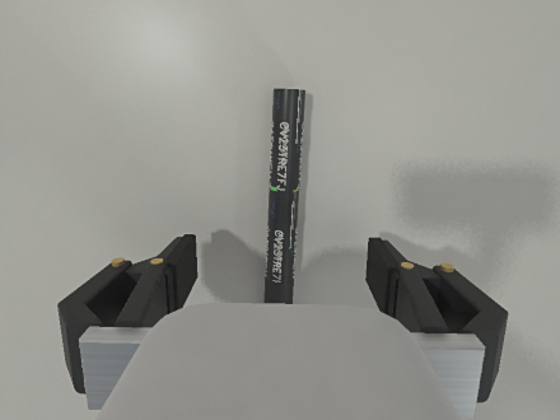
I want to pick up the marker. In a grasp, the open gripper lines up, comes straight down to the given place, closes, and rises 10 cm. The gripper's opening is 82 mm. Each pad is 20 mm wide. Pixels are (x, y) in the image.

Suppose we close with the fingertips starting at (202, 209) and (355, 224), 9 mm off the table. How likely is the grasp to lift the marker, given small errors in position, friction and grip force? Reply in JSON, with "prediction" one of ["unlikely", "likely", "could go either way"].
{"prediction": "could go either way"}
